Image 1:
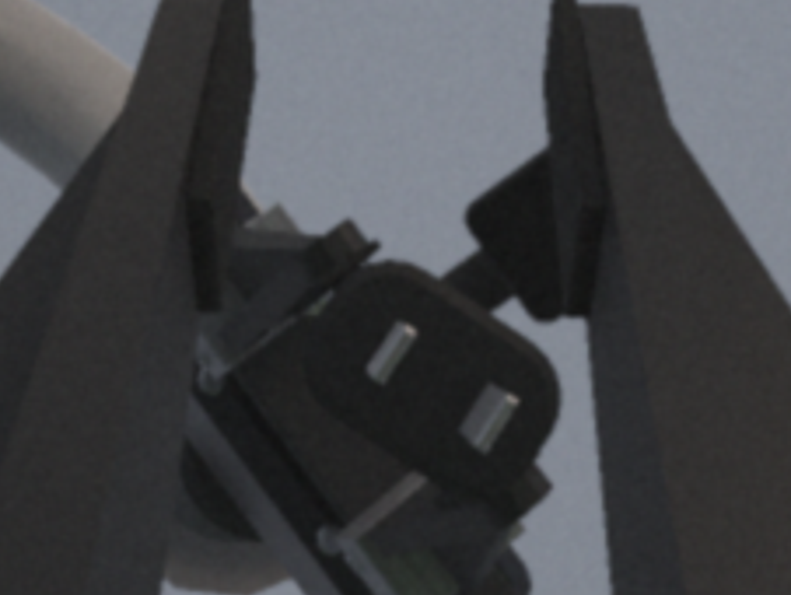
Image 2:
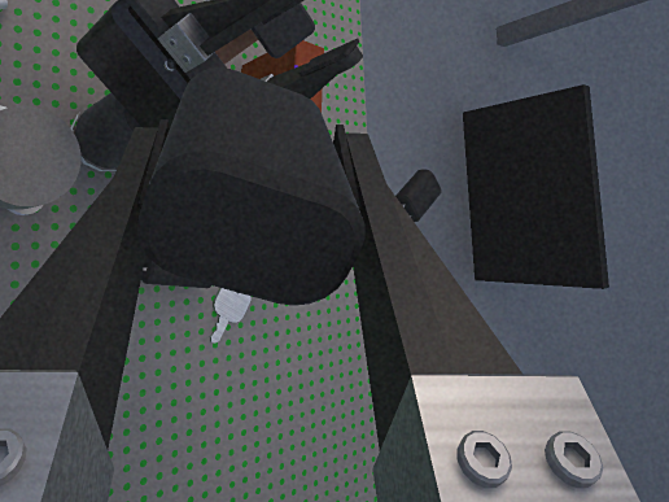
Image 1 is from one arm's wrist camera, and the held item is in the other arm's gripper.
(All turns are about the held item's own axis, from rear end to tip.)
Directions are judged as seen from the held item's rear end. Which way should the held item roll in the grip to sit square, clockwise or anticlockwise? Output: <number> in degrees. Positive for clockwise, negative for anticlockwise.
-19
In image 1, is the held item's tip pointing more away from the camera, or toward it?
toward
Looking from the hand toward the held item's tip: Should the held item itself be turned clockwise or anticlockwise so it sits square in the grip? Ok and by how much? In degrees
anticlockwise, 19°
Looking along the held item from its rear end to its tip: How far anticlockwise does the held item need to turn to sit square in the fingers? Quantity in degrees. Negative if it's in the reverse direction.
19
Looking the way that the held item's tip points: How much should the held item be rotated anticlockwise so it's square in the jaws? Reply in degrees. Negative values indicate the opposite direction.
19
